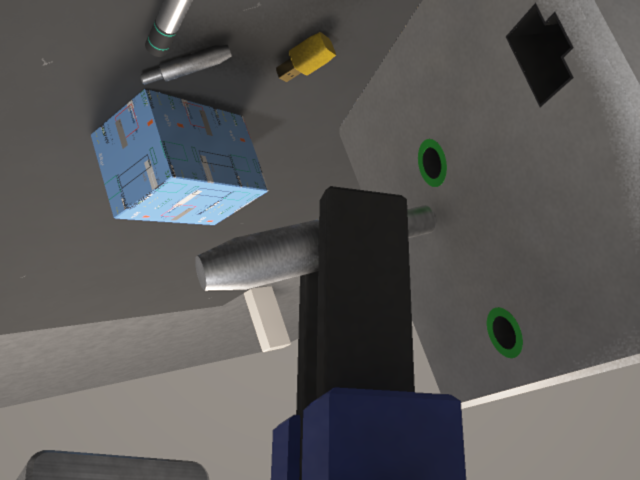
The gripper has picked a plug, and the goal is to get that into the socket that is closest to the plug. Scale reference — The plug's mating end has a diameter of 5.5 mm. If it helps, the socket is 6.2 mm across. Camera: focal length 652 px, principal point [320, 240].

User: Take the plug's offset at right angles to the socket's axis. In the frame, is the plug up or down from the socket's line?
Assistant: It's down from the line in the frame.
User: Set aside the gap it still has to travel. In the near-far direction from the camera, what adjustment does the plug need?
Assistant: Move it nearer the camera.
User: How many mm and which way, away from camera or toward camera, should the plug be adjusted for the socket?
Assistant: 2.4 mm toward the camera.
